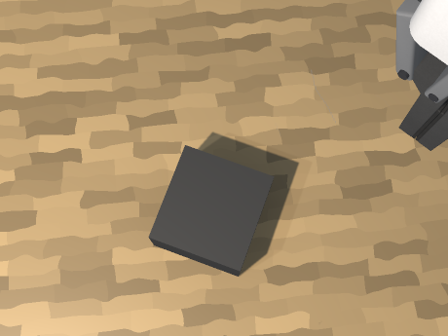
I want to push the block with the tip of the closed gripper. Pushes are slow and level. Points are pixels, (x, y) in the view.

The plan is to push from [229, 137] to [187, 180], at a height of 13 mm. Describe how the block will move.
It slides, and turns counterclockwise by about 25° (seen from above).
